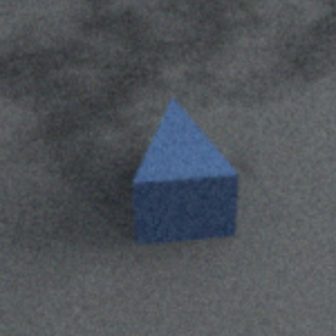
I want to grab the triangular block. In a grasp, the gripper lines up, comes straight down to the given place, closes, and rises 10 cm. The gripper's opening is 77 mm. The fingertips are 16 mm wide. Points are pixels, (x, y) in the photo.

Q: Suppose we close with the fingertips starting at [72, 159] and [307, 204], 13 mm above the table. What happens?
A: It's held firmly, and lifts cleanly.
